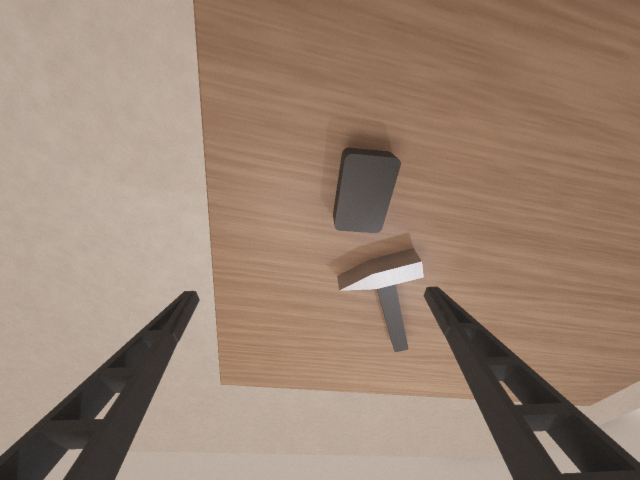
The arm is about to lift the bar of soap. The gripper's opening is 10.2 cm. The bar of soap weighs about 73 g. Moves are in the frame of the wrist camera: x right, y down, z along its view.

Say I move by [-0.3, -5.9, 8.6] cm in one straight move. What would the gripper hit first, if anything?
Nothing

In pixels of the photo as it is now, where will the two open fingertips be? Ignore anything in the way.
[249, 197] and [373, 197]
